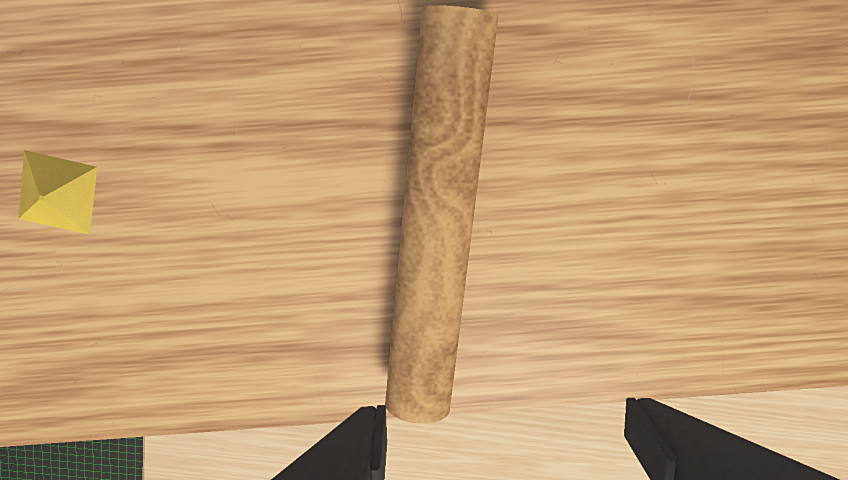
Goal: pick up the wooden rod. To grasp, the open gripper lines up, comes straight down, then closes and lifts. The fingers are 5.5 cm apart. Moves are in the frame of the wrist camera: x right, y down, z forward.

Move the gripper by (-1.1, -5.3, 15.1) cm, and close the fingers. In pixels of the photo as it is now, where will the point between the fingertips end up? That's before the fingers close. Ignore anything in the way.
(440, 217)

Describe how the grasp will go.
It slips out of the fingers as they lift.

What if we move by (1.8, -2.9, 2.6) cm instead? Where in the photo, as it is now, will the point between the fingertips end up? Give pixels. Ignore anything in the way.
(559, 286)

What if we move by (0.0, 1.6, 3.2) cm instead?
(490, 441)

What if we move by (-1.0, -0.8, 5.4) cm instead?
(453, 343)
